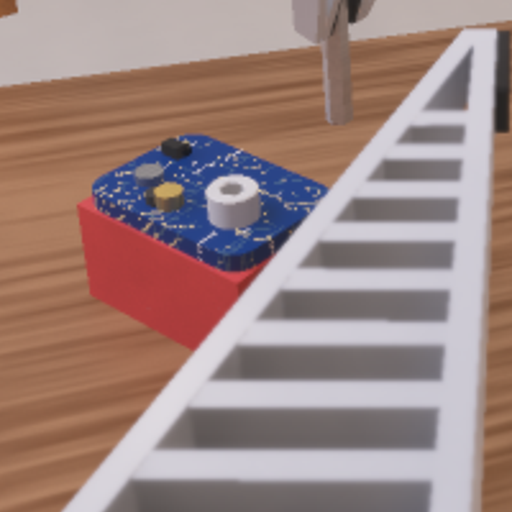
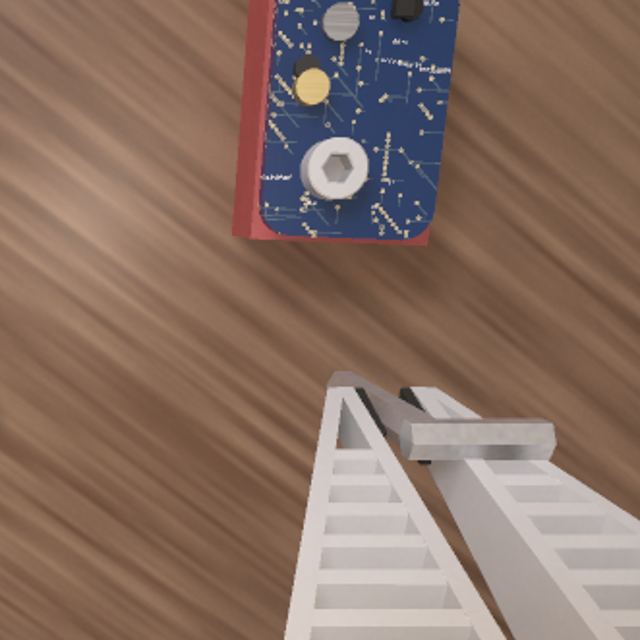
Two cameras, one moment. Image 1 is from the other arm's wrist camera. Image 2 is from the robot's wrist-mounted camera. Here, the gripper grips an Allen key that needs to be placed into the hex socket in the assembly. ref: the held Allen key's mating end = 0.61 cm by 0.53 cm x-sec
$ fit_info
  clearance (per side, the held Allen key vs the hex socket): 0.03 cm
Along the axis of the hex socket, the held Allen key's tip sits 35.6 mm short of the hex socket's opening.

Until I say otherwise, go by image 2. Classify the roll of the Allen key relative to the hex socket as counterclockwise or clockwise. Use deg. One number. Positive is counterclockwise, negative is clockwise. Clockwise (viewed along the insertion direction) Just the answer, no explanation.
2
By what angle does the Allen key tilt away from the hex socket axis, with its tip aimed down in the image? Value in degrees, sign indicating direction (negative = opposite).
1
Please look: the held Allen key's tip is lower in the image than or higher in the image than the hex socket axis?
Lower
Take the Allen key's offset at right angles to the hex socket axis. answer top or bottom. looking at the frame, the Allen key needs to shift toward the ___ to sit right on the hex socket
top
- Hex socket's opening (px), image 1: [232, 188]
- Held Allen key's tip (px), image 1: [339, 120]
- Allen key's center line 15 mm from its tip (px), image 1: [336, 60]
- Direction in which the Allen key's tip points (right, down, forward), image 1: [-0.01, 0.90, 0.45]
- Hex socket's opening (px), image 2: [338, 168]
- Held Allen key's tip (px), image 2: [341, 384]
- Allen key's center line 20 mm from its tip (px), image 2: [372, 404]
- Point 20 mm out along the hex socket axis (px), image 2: [365, 163]
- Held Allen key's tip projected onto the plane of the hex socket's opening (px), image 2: [300, 355]
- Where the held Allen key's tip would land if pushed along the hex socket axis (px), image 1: [344, 251]
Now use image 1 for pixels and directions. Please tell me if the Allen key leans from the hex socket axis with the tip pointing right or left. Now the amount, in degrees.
Right, 1 degree
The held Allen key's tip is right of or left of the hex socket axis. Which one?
Right
